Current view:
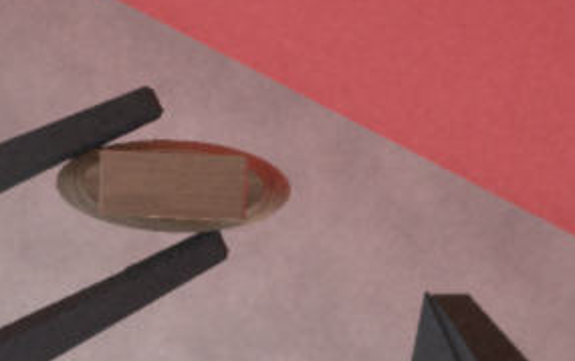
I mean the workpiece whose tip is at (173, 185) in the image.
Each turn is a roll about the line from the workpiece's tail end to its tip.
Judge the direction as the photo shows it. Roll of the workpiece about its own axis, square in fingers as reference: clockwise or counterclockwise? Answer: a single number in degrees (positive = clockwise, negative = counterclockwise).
28
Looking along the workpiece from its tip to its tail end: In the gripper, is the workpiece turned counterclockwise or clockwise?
clockwise
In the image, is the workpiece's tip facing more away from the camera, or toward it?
toward
